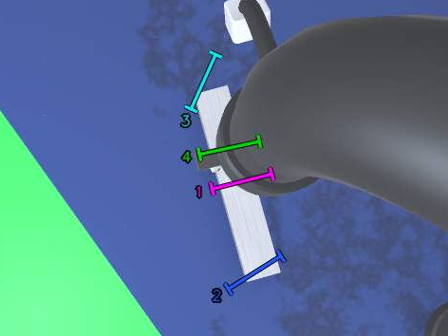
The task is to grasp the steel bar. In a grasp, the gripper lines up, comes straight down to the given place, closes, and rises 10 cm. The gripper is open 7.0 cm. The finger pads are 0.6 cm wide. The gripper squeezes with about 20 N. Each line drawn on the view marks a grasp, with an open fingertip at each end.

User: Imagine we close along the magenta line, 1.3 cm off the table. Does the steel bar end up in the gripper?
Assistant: Yes.
